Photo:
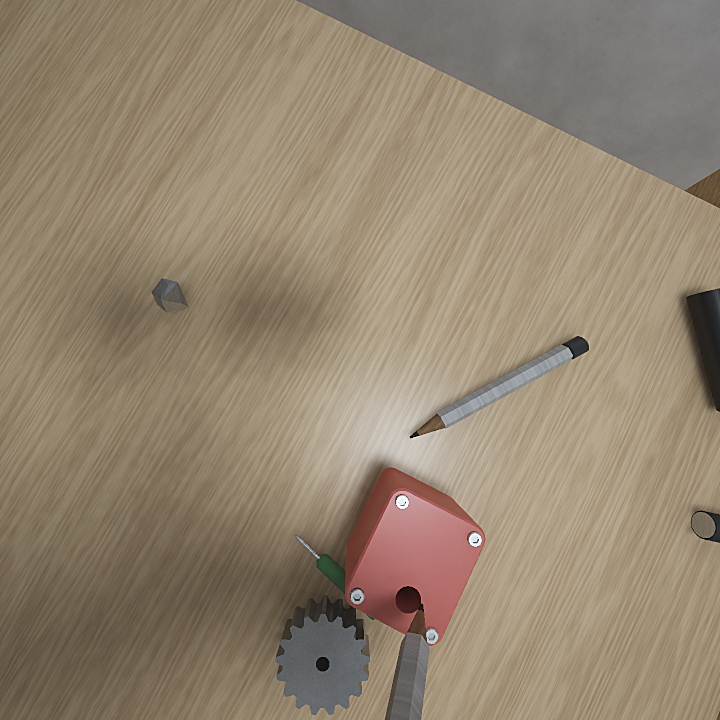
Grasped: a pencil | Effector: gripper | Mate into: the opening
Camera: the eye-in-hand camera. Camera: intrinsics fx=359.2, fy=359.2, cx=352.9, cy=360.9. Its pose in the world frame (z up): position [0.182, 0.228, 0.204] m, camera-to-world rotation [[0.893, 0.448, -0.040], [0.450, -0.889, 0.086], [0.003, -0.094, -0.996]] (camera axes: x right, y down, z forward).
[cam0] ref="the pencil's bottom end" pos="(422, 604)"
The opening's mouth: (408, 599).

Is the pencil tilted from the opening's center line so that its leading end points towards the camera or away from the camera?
Towards
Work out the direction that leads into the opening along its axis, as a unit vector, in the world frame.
[0.00, 0.00, -1.00]
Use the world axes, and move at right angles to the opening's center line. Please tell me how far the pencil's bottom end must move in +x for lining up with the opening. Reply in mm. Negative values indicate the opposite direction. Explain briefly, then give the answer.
Move right ≈ -4.8 mm, along [0.72, 0.69, 0.00]
Move away from the camera ≈ -1.1 mm, along [0.69, -0.72, 0.00]
x: -4.8 × 0.72 + -1.1 × 0.69 = -4.2 mm
=> -4.2
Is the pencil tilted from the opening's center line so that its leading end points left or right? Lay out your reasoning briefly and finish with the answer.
Leading end at (422, 604)
30 mm back along its center line: (410, 672)
If it were straight, that would be at (439, 658)
The difference has a component of 32.1 px left
At about 3.08 px/mm, that's 32.1 / 3.08 = 10.4 mm
Its tail end leans asin(10.4 / 30) = 20° that way, so its leading end points right
=> Right
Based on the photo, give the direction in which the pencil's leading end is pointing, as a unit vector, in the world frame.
[0.19, 0.30, -0.93]
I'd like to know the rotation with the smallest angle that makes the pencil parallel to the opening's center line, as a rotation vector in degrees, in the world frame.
[-18, 11, 0]
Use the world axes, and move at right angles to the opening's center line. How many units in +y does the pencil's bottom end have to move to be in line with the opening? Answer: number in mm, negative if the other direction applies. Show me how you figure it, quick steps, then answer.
Move right ≈ -4.8 mm, along [0.72, 0.69, 0.00]
Move away from the camera ≈ -1.1 mm, along [0.69, -0.72, 0.00]
y: -4.8 × 0.69 + -1.1 × -0.72 = -2.5 mm
=> -2.5
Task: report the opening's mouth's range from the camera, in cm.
18.1 cm
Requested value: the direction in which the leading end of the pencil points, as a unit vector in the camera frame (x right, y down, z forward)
[0.30, -0.09, 0.95]
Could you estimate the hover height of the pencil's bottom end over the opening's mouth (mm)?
4.1
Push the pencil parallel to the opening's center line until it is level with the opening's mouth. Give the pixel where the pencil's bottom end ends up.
(420, 599)
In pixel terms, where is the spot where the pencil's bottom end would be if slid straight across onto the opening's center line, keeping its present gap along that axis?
(409, 605)
